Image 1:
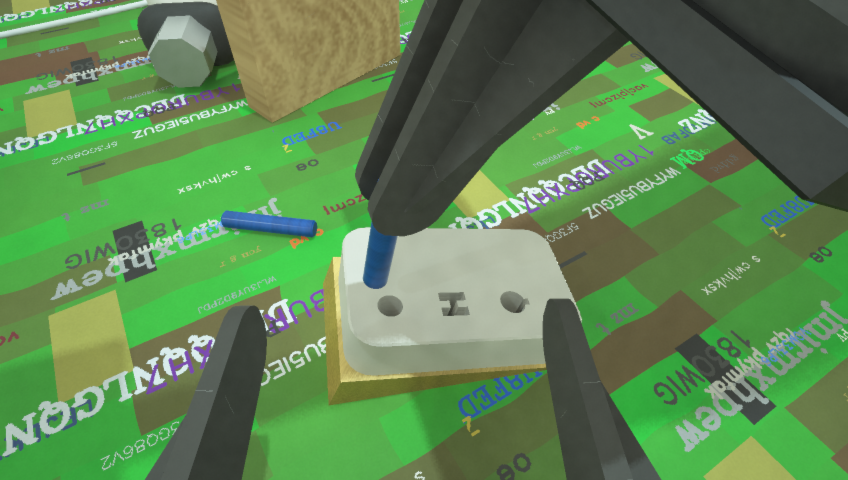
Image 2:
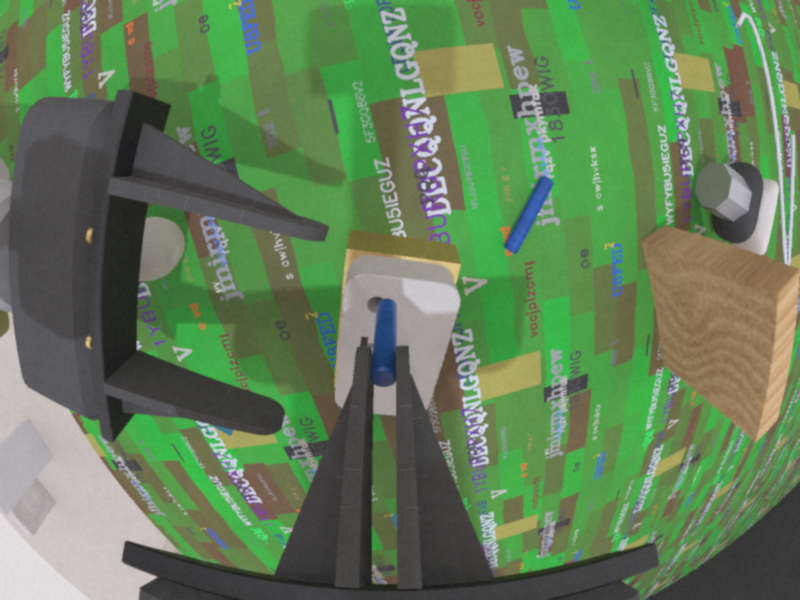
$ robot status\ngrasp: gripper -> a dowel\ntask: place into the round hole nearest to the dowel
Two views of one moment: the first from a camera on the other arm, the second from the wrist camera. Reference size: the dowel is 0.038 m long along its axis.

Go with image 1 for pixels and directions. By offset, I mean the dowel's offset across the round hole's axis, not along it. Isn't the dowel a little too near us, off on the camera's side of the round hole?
No

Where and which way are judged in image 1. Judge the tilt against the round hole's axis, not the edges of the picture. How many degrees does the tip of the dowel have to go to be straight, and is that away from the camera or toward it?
3°, toward the camera

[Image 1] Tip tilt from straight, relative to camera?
3° away from the camera.

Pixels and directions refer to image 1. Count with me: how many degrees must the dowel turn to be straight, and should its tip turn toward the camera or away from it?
3 degrees, toward the camera.

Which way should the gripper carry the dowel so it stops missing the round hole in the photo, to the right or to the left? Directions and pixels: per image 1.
It should carry it to the right.

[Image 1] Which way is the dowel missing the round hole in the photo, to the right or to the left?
It's missing it to the left.

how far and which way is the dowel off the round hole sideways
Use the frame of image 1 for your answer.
5.9 mm left
